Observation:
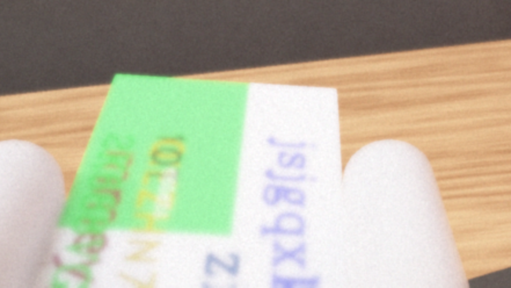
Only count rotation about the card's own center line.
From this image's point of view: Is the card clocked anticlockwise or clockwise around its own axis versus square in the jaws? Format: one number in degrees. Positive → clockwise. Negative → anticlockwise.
4.5
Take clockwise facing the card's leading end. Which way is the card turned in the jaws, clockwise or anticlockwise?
Anticlockwise
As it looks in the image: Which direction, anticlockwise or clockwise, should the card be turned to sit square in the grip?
Anticlockwise
